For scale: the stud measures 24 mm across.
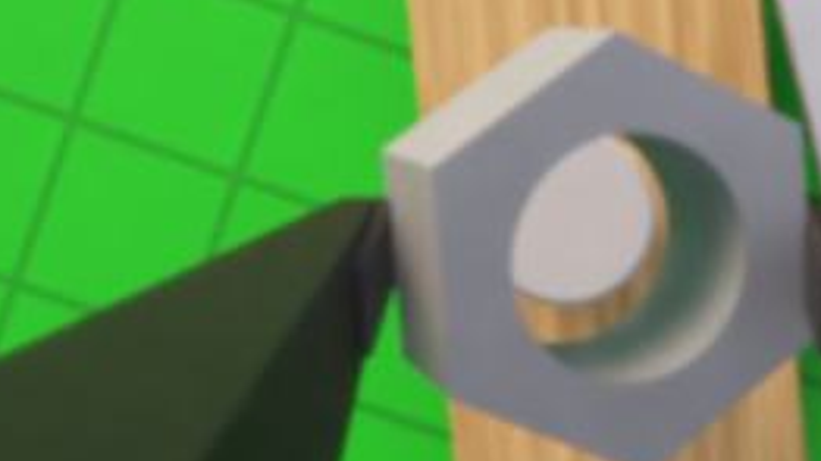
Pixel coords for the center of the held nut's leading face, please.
x=563, y=232
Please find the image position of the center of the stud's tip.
x=565, y=216
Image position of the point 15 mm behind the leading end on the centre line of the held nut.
x=612, y=251
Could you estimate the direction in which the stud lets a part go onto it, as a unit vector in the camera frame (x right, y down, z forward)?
[-0.01, -0.01, 1.00]
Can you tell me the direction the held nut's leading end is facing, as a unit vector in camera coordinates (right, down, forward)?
[-0.36, -0.12, 0.92]
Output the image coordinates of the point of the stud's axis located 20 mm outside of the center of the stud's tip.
x=562, y=216
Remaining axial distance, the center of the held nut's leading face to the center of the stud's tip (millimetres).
Hard to tell from nearly end-on: roughly 21 to 41 mm. A look from the side would help.
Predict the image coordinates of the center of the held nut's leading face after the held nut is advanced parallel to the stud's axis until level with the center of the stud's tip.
x=568, y=229
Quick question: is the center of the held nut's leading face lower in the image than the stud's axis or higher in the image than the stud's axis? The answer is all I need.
Lower
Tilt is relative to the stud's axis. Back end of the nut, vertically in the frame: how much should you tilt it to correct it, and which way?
7°, up
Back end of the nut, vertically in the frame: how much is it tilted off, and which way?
7°, down
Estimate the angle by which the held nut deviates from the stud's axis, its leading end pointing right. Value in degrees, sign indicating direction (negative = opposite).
-21
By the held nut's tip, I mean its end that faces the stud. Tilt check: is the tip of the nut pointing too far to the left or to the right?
left
